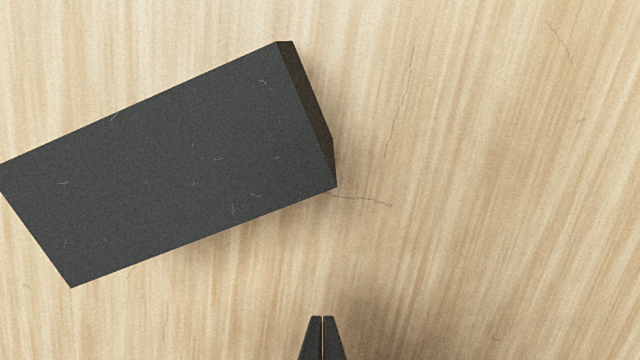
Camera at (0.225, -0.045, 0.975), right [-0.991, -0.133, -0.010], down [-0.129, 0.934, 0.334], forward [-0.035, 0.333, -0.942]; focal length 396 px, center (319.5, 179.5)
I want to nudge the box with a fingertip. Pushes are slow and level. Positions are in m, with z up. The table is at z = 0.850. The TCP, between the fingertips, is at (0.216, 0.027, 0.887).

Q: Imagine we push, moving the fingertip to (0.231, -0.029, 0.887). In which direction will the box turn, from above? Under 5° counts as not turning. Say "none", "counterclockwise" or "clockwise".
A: counterclockwise

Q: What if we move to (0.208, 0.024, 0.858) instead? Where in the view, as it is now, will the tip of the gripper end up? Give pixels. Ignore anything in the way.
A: (347, 260)

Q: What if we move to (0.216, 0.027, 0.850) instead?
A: (322, 254)

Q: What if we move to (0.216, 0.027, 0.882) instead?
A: (322, 312)
